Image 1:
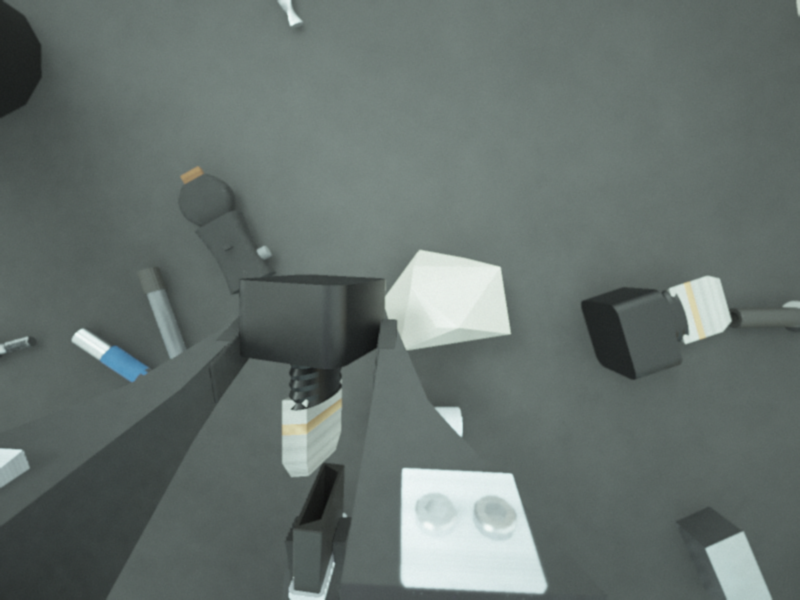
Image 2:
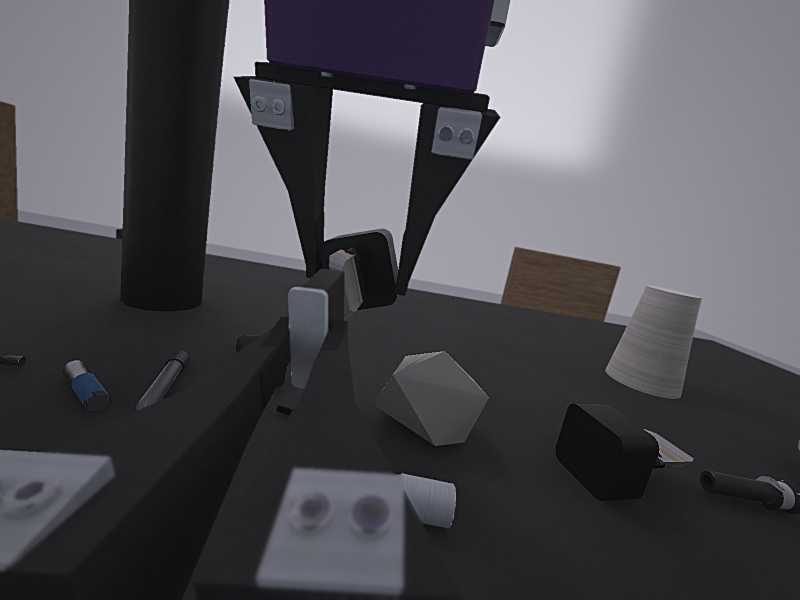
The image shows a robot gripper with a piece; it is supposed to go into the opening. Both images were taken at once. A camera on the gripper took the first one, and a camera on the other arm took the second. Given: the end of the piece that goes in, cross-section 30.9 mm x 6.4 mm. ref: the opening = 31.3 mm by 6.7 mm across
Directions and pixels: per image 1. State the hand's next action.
Swing the piece's back end 7° closer to the camera, pivoting on its tip. Roll it 14° counterclockwise, as seen from its back end. Move the piece 1.9 mm right and 1.7 mm farther from the camera. Then push it straight in.
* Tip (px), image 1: (316, 460)
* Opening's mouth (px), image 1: (321, 492)
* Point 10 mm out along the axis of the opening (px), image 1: (322, 469)
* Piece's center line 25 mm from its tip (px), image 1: (317, 392)
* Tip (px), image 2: (340, 291)
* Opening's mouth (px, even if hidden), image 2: (332, 310)
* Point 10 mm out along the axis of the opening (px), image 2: (339, 300)
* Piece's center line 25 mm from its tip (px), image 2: (352, 279)
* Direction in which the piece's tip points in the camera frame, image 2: [-0.09, 0.24, -0.97]
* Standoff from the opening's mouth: 15.3 mm
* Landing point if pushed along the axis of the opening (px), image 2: (329, 304)
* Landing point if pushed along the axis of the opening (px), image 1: (316, 496)

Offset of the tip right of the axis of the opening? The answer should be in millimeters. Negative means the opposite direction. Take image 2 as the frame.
-1.2
